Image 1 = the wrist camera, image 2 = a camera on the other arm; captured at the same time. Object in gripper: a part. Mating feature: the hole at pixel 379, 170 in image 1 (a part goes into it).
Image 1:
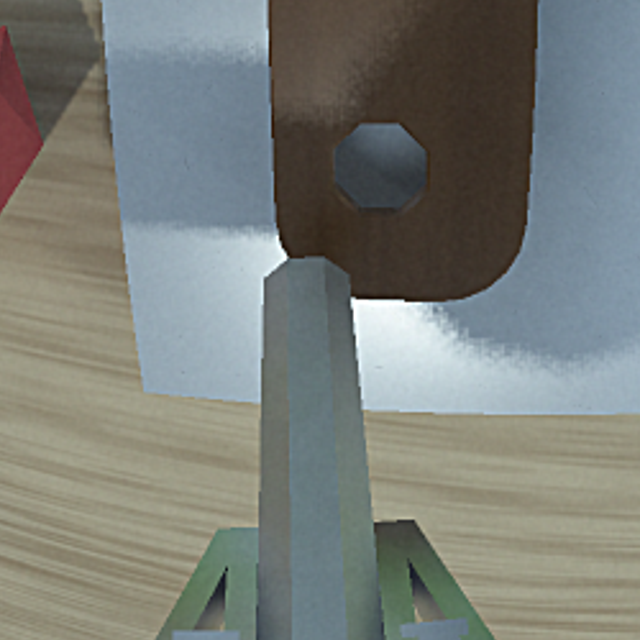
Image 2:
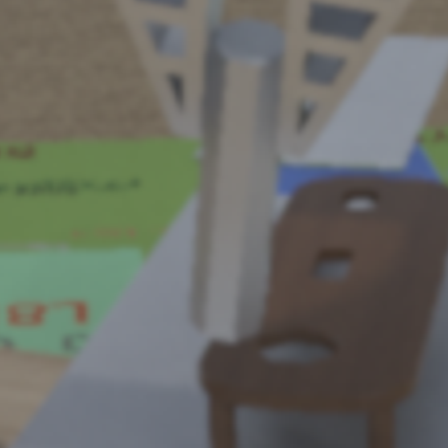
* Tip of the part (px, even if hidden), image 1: [307, 286]
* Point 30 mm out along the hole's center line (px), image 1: [363, 251]
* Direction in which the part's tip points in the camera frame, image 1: [-0.03, -0.58, 0.82]
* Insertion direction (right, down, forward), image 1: [0.15, -0.30, 0.94]
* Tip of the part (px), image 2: [225, 319]
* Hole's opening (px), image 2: [297, 344]
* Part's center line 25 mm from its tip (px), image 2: [236, 204]
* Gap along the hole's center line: 10.2 mm
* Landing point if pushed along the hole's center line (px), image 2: [227, 373]
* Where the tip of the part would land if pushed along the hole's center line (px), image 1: [316, 257]
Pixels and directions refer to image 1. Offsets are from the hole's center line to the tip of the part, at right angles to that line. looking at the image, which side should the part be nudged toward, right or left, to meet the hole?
right
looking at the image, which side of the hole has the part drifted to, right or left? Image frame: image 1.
left
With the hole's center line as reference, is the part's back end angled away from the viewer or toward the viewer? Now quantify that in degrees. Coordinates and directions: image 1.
Away, 14.9 deg
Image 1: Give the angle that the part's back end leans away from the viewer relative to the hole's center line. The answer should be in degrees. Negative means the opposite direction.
14.9
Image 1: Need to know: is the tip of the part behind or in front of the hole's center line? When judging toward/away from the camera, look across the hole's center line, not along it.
Behind
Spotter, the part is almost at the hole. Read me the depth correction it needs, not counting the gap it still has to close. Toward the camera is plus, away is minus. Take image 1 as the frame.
+16.3 mm
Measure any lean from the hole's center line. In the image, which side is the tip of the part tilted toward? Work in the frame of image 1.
Left
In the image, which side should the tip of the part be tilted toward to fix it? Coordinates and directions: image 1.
Right
